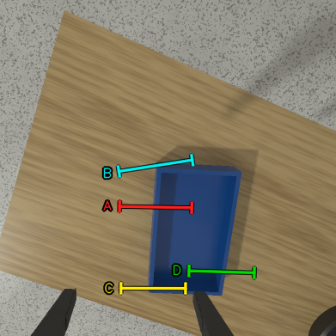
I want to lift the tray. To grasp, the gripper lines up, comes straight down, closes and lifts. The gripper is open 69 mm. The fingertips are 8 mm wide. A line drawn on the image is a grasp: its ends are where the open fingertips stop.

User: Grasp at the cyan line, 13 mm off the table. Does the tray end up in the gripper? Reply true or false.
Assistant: false
